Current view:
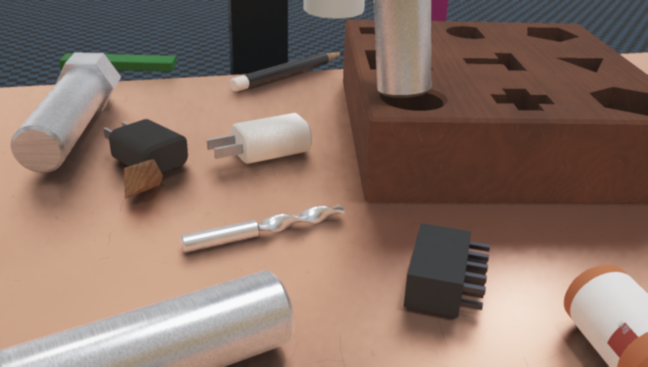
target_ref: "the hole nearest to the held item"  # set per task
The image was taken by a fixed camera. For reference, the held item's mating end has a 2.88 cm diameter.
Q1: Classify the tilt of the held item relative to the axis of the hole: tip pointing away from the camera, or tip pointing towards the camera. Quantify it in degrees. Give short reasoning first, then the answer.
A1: Tip at (404, 91)
30 mm back along its center line: (403, 35)
If it were straight, that would be at (409, 36)
The difference has a component of 1.6 px away from the camera
At about 0.55 px/mm, that's 1.6 / 0.55 = 2.9 mm
Its rear end leans asin(2.9 / 30) = 6° that way, so its tip points towards the camera
=> 6 degrees towards

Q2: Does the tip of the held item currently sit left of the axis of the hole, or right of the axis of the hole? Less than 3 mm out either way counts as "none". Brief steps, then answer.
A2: Tip at (404, 91), hole at (413, 97)
Gap along the axis ≈ 3.7 mm
Pushed straight in, it lands at (403, 97)
Its miss has a component of 9.8 px left
Scale that way ≈ 1.87 px/mm
Offset = 9.8 / 1.87 = 5.2 mm
=> Left

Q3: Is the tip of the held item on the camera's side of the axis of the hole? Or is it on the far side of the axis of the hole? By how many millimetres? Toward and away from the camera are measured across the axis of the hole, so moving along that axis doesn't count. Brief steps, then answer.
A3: Tip at (404, 91), hole at (413, 97)
Gap along the axis ≈ 3.7 mm
Pushed straight in, it lands at (403, 97)
Its miss has a component of 0.9 px towards the camera
Scale that way ≈ 0.68 px/mm
Offset = 0.9 / 0.68 = 1.3 mm
=> 1.3 mm to the camera's side

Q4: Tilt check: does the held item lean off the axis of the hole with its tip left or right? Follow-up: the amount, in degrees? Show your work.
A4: Tip at (404, 91)
30 mm back along its center line: (403, 35)
If it were straight, that would be at (409, 36)
The difference has a component of 6.7 px left
At about 1.95 px/mm, that's 6.7 / 1.95 = 3.4 mm
Its rear end leans asin(3.4 / 30) = 7° that way, so its tip points right
=> 7 degrees right

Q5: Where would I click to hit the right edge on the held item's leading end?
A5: (427, 90)

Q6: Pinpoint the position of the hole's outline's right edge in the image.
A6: (443, 100)

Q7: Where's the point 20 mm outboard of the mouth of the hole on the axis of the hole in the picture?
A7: (417, 62)

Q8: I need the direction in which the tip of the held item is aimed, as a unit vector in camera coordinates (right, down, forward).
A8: [0.07, 0.92, 0.38]
